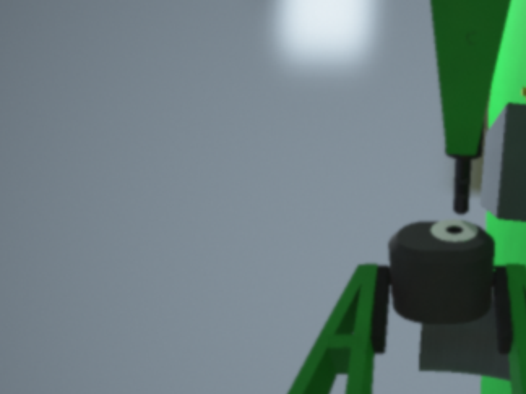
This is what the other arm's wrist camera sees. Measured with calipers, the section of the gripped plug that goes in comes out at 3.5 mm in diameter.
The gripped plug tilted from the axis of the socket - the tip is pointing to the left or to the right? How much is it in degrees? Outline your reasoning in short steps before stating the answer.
Tip at [460, 212]
10 mm back along its center line: [462, 170]
If it were straight, that would be at [461, 169]
The difference has a component of 1.3 px to the right
At about 4.76 px/mm, that's 1.3 / 4.76 = 0.3 mm
Its back end leans asin(0.3 / 10) = 2° that way, so its tip points to the left
=> left, 2°

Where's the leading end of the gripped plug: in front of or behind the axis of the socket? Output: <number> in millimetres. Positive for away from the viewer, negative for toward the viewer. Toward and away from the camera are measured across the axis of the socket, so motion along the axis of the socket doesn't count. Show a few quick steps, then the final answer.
Tip at [460, 212], socket at [454, 230]
Gap along the axis ≈ 0.2 mm
Pushed straight in, it lands at [460, 213]
Its miss has a component of 17.1 px away from the viewer
Scale that way ≈ 2.14 px/mm
Offset = 17.1 / 2.14 = 8.0 mm
=> 8.0
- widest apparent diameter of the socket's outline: 18 px
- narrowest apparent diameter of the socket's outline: 9 px
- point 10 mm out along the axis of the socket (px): [455, 185]
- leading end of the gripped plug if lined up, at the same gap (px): [454, 229]
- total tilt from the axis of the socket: 3°
